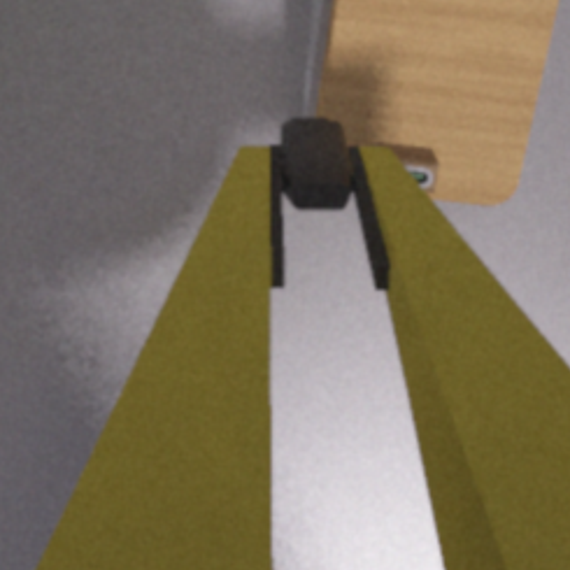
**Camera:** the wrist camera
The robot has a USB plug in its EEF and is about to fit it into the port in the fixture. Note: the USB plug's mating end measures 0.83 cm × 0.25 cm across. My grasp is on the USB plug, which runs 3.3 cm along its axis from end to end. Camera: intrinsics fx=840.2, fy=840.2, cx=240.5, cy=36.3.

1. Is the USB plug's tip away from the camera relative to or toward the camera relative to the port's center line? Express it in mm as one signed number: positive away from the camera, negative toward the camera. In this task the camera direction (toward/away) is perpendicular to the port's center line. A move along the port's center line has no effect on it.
-20
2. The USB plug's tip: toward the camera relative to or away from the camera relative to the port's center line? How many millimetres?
toward, 20 mm
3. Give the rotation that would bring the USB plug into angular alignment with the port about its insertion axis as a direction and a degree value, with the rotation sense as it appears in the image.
clockwise 6 deg
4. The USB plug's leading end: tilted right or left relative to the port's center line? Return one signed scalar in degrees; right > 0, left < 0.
0
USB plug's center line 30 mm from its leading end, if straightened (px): (317,189)
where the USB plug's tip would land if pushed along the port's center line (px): (307,109)
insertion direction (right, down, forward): [0.03, -0.27, 0.96]
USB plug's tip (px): (309,122)
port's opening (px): (408,176)
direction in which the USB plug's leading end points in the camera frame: [0.03, -0.26, 0.96]
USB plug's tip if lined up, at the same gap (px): (414,192)
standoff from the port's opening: 8 mm
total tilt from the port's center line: 0°
